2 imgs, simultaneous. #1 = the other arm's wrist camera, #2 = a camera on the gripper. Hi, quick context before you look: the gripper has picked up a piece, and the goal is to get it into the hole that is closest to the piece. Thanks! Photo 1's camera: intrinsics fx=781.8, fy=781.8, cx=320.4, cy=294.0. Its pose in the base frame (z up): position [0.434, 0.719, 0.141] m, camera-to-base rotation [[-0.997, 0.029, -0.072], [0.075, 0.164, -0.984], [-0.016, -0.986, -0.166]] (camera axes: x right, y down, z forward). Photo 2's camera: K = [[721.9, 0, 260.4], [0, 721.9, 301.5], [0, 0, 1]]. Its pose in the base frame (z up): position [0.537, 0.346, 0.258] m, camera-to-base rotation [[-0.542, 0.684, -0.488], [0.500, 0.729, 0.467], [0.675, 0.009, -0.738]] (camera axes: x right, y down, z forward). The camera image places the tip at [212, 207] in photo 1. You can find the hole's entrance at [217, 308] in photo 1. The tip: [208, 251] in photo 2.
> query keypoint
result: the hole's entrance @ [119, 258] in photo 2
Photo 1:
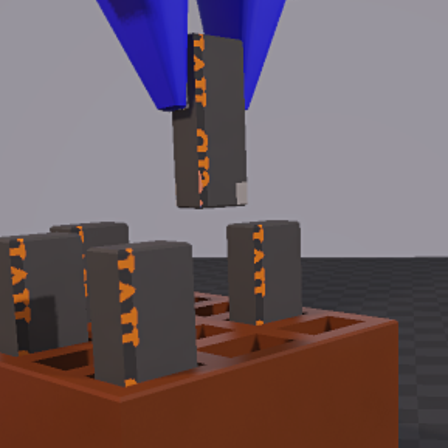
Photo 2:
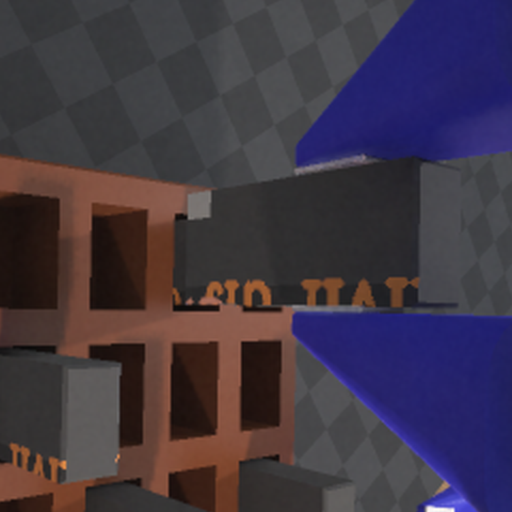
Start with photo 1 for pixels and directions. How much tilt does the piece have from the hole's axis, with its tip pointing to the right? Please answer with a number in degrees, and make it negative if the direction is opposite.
0
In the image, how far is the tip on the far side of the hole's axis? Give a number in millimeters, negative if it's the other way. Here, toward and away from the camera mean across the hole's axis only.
0.6
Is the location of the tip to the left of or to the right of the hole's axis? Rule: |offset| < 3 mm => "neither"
neither
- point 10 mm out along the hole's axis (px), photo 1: [216, 283]
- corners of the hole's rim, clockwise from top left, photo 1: [174, 311], [228, 301], [258, 305], [205, 317]
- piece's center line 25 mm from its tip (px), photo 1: [210, 141]
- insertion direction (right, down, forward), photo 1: [0.02, 0.99, 0.17]
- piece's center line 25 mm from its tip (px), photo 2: [282, 245]
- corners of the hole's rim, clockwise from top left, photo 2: [91, 202], [147, 209], [145, 310], [89, 309]
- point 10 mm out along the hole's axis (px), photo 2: [139, 256]
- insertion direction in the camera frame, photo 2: [-0.68, -0.01, 0.74]
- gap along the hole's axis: 40.2 mm
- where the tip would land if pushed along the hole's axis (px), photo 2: [117, 257]
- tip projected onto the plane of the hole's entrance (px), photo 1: [216, 308]
